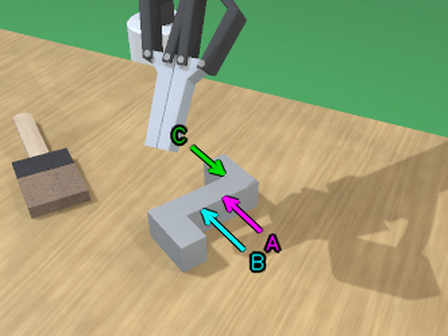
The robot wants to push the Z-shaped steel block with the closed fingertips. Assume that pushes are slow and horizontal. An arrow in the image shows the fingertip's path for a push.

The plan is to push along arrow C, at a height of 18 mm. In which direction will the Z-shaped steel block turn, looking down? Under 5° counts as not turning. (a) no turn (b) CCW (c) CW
c
